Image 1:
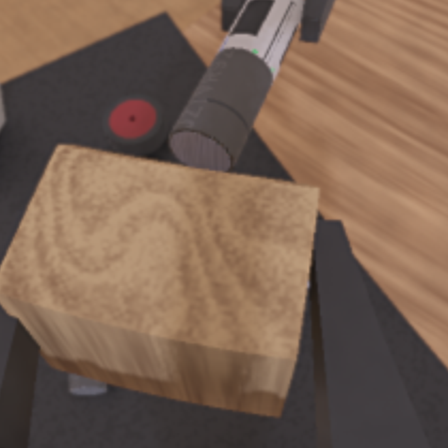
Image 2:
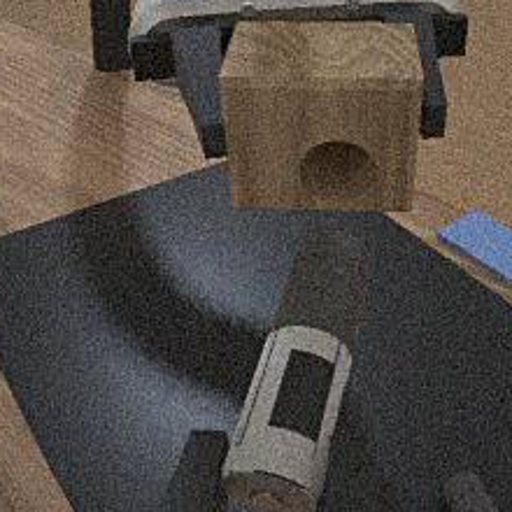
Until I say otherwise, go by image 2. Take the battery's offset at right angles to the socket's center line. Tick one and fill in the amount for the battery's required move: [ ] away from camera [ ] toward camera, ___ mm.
Toward camera, 5.0 mm
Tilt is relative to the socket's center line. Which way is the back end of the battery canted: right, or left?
It's canted left.
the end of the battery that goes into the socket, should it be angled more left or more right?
left
